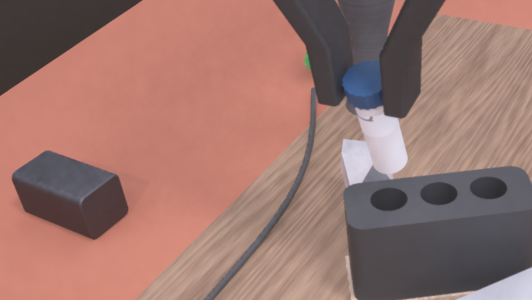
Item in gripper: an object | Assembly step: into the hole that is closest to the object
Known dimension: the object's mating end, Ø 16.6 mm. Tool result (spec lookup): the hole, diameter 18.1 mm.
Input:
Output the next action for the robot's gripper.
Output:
Swing the object's rear end 9° right and 15° to the far side, pivoting on its tip. Shift the object 2 mm left and 4 mm to the near side. Then slide it straight in.
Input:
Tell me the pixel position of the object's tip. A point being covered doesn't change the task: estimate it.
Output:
[390, 161]
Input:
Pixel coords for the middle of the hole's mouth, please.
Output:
[388, 199]
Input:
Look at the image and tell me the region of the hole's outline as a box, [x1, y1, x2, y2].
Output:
[370, 187, 407, 211]
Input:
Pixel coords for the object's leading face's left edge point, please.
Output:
[375, 163]
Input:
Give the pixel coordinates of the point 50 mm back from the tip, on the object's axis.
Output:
[369, 87]
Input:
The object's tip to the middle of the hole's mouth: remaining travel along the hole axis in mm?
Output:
19 mm
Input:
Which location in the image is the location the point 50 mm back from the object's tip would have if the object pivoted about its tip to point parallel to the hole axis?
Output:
[386, 66]
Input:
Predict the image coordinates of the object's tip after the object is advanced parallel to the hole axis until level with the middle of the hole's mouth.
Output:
[392, 193]
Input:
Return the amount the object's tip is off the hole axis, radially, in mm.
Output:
5 mm
